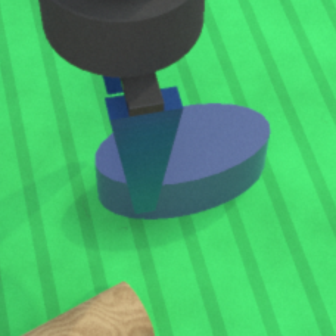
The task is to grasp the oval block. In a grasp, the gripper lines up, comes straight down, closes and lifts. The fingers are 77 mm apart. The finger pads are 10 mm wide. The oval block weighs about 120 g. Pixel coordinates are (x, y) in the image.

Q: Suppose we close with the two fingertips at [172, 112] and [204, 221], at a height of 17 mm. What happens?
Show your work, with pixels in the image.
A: Way in: clear.
The fingers overlap it by 17 mm from their tips.
Width at the pads: 49 mm
Once gripped, the pads press on it head-on.
Weight: about 120 g
Center of mass: [182, 161], 3 mm horizontally from the middle of where it's gripped
The pads can hold that.
Answer: It's held firmly, and lifts cleanly.
